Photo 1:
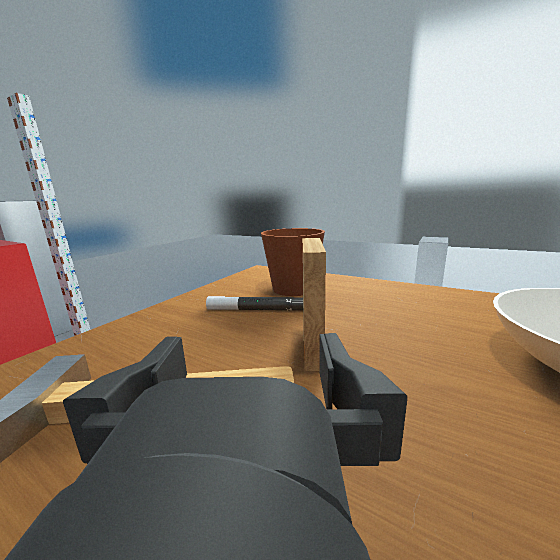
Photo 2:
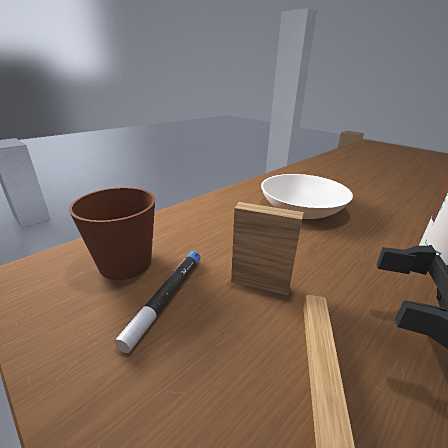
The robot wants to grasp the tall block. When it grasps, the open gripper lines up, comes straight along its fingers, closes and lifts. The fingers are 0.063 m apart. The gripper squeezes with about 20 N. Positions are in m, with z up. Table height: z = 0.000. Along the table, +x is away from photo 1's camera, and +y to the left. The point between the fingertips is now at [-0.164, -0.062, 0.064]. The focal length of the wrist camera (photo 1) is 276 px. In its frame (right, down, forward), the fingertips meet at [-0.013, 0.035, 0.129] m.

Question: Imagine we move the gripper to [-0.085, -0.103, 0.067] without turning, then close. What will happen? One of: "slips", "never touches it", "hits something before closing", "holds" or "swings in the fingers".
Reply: holds
